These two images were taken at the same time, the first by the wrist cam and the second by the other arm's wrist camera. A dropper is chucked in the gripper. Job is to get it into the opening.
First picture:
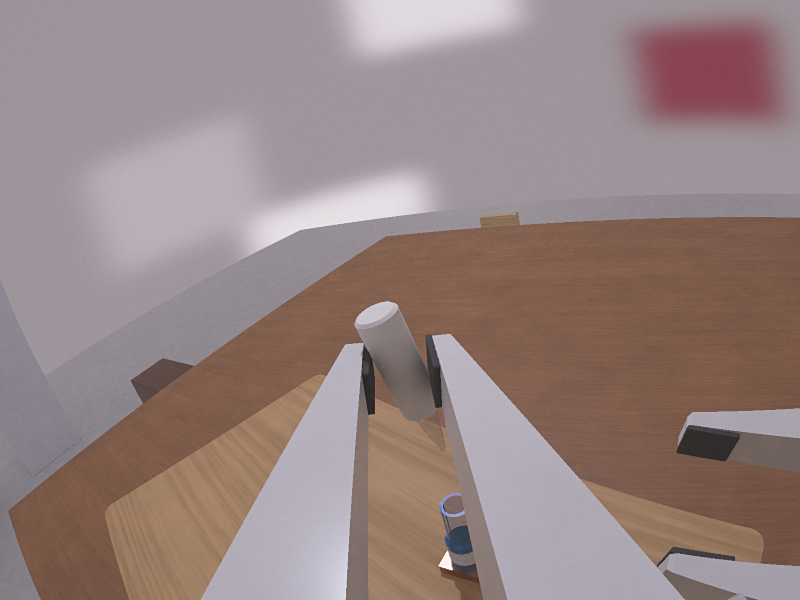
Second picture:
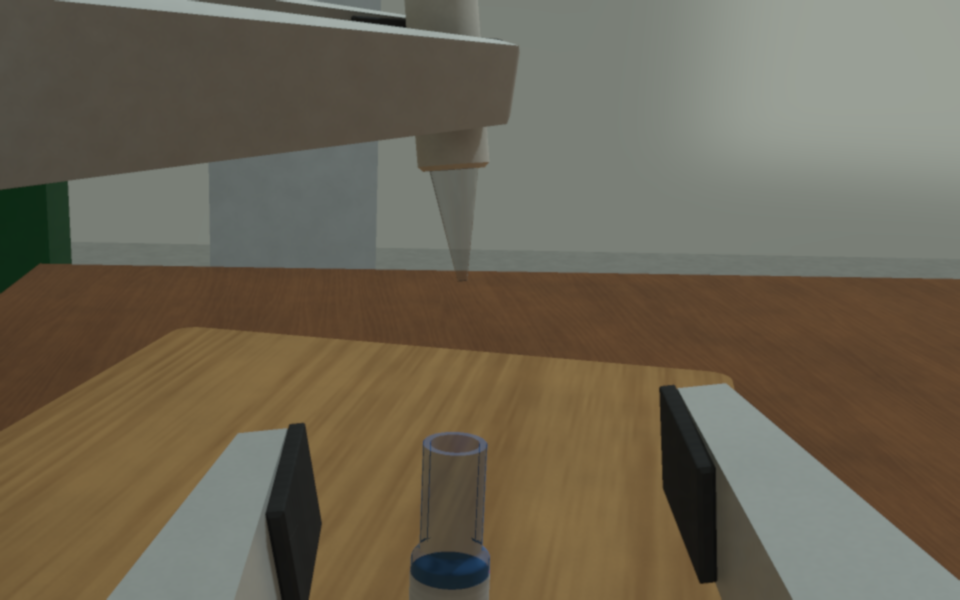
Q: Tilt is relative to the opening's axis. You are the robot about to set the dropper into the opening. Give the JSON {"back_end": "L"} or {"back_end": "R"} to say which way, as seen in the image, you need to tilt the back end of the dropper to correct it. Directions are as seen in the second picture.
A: {"back_end": "R"}

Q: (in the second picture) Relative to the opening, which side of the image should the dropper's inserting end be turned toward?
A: Left

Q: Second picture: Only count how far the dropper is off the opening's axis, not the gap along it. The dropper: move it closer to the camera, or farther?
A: Farther

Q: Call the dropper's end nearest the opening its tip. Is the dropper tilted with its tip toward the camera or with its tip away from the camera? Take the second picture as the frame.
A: It's tilted 7° with its tip toward the camera.

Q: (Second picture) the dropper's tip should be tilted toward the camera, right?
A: no

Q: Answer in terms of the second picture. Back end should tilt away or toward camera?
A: toward
